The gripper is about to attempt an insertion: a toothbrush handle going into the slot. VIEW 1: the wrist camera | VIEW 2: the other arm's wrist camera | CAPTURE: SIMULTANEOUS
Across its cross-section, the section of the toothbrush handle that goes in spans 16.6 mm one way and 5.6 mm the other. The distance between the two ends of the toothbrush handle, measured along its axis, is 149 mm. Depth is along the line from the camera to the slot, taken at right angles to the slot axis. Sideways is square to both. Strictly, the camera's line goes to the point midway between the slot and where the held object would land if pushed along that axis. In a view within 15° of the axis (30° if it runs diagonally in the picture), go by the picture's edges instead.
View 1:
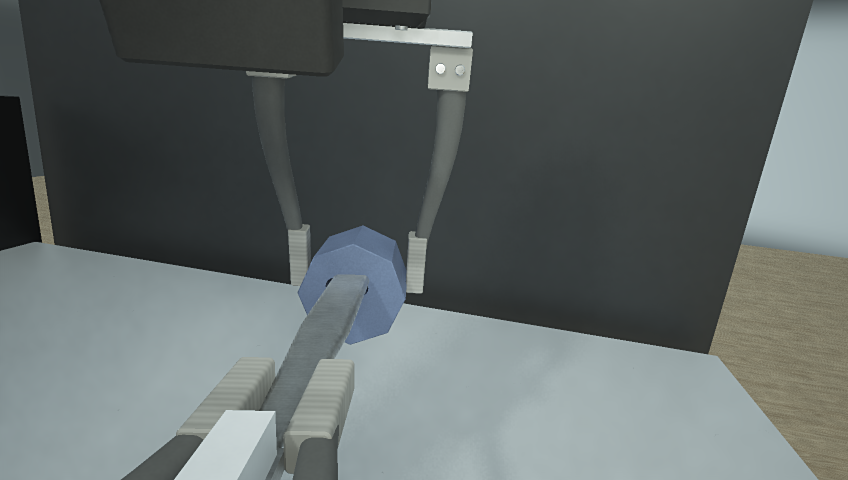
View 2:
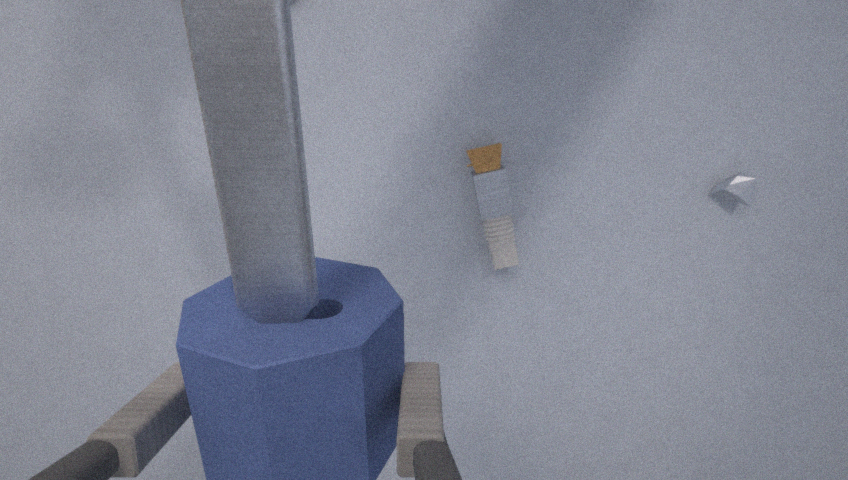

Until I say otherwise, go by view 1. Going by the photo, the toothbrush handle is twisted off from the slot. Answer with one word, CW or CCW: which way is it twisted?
CCW

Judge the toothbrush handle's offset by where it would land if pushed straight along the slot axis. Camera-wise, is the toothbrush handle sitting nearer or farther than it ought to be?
nearer

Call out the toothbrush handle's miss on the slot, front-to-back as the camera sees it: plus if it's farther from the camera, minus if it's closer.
-5 mm

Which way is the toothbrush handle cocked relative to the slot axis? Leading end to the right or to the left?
Right

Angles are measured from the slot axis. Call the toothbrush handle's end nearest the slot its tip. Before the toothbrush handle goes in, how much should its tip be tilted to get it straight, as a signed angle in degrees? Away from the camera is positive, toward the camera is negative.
-3.0°
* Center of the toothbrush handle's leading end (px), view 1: [352, 278]
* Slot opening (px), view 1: [347, 287]
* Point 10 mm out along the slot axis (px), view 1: [343, 295]
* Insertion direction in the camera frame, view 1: [-0.01, -0.25, 0.97]
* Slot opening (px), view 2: [297, 308]
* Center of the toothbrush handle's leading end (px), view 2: [280, 318]
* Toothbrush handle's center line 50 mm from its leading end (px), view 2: [244, 64]
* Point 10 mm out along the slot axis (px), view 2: [293, 267]
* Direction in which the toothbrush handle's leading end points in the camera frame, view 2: [-0.01, 0.91, 0.41]
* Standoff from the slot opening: 0 mm
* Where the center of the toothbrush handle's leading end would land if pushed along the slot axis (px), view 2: [281, 319]
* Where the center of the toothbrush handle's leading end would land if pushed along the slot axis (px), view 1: [352, 277]
